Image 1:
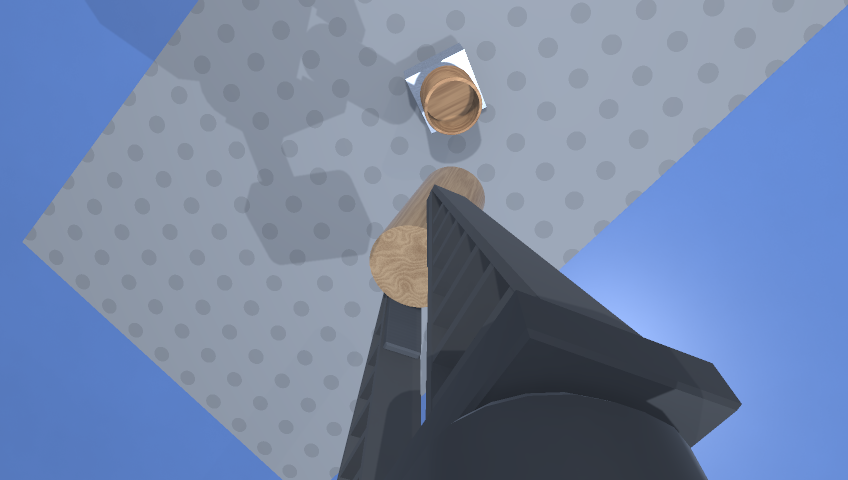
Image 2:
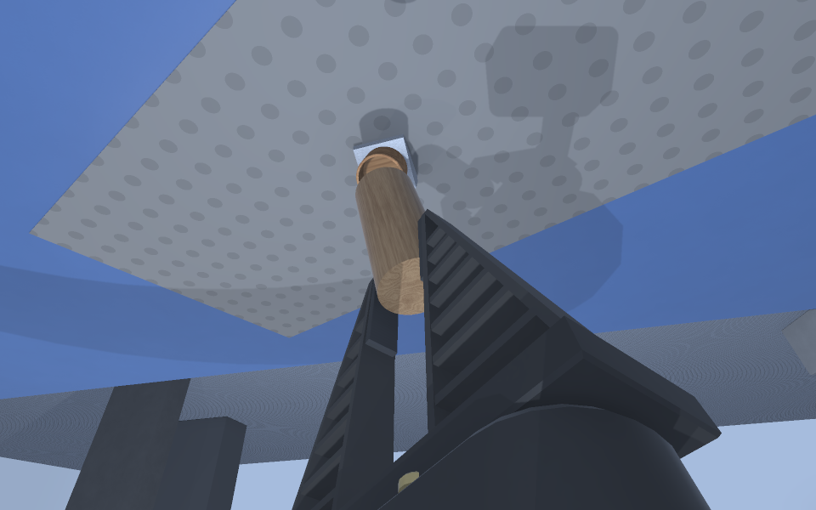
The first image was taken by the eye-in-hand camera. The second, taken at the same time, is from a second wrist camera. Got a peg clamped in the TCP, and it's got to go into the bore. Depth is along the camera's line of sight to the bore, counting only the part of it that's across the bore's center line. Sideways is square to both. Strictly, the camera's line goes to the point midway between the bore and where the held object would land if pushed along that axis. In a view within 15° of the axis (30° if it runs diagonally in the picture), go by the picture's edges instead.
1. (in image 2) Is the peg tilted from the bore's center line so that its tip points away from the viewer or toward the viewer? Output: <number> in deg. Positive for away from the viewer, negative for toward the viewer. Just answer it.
-4
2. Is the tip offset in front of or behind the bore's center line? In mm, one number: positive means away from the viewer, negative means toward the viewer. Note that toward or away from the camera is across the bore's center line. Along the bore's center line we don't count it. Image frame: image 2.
-15.5
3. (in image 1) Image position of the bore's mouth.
(453, 107)
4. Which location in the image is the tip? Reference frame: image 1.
(452, 198)
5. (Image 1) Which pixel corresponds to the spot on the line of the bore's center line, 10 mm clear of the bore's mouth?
(456, 114)
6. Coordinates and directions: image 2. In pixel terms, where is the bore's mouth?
(380, 178)
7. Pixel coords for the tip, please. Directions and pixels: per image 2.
(384, 193)
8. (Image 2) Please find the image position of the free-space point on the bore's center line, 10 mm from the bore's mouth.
(377, 183)
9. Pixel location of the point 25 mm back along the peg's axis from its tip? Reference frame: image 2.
(396, 228)
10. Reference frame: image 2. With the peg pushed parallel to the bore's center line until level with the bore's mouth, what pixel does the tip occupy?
(400, 159)
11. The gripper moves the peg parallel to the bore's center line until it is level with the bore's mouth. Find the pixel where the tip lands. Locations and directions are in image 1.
(432, 134)
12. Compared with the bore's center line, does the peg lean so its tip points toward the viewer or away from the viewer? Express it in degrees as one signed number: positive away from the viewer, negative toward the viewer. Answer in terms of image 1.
17
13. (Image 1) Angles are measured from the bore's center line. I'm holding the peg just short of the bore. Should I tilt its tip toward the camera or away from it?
Toward the camera.
